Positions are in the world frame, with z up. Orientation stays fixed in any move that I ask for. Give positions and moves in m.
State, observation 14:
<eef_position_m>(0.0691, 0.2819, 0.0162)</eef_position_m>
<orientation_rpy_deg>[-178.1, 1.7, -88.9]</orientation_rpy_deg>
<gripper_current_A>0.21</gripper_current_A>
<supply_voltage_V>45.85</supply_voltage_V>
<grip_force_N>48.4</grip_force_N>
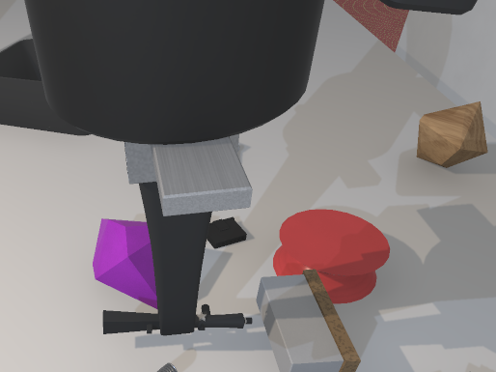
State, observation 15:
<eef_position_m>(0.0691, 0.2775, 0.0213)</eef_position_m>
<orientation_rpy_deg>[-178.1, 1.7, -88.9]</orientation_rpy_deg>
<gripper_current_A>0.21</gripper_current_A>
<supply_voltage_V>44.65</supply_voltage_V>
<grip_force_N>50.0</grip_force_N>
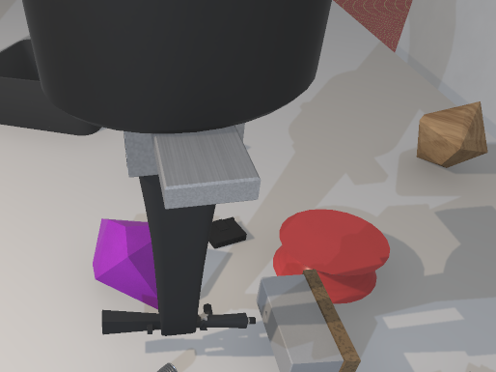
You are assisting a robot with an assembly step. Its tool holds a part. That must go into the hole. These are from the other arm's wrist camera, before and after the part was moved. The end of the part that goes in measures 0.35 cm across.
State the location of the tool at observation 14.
(0.0691, 0.2819, 0.0162)
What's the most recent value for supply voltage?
44.65 V
